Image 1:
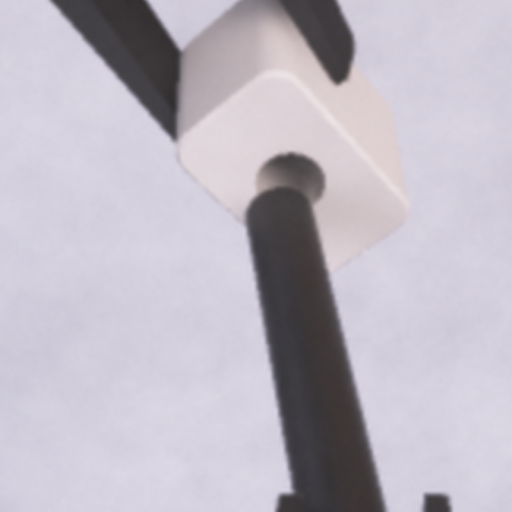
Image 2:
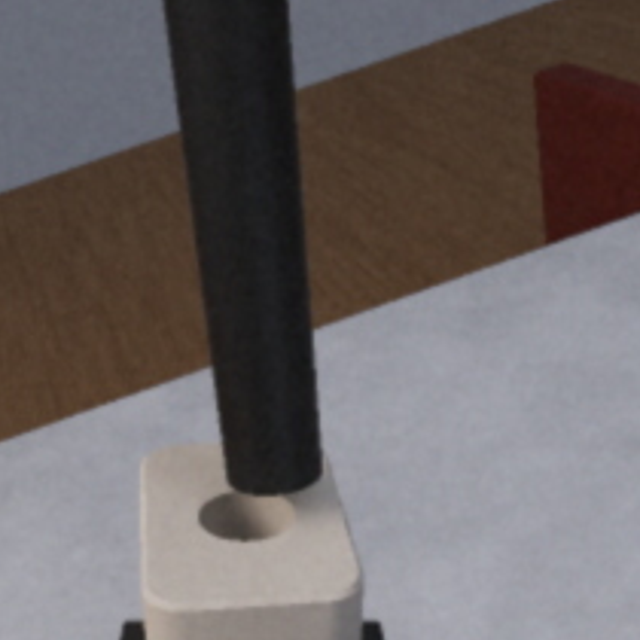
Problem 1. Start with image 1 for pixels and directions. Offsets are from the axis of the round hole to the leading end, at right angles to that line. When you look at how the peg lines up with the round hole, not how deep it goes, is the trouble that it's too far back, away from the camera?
Yes
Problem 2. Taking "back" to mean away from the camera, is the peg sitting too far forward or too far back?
too far back
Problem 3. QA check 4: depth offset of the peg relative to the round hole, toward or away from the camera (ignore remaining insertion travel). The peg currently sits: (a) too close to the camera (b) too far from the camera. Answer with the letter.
b
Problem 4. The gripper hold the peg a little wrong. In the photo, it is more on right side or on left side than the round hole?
Left side
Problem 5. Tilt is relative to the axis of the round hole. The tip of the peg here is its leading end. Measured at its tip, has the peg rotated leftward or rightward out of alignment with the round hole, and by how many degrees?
Leftward, 5°
